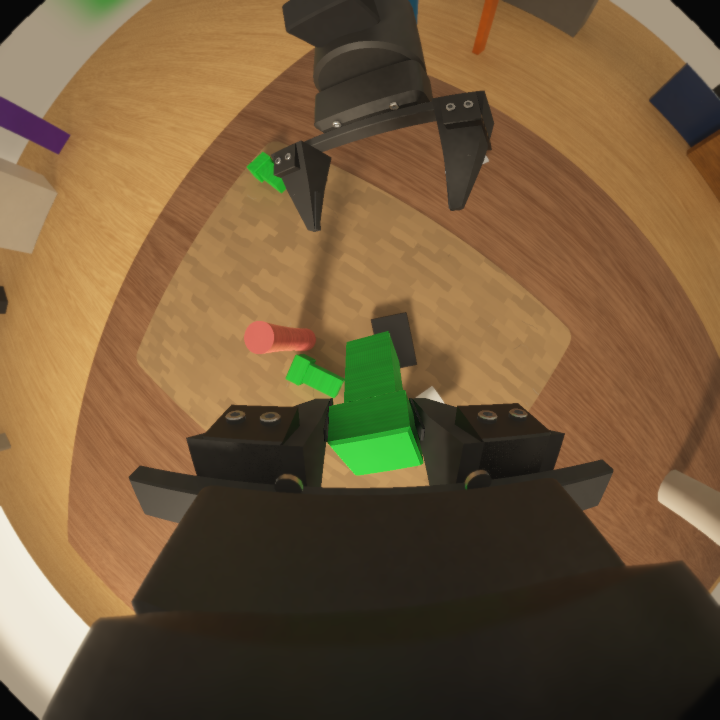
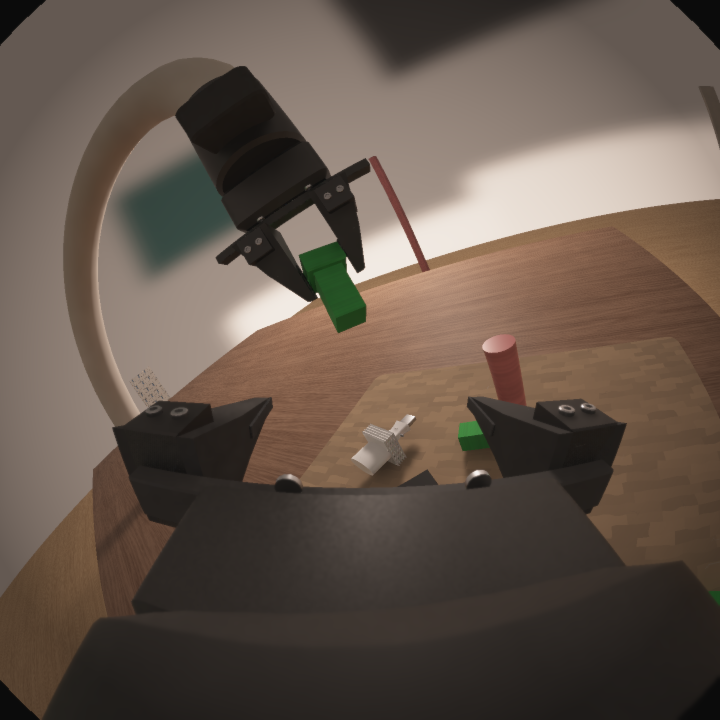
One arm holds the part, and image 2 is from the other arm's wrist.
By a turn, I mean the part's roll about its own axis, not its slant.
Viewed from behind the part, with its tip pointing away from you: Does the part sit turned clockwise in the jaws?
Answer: No

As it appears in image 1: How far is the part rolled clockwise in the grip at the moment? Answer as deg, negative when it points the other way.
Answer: -19

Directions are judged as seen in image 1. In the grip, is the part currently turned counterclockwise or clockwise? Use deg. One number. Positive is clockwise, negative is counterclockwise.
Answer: -19
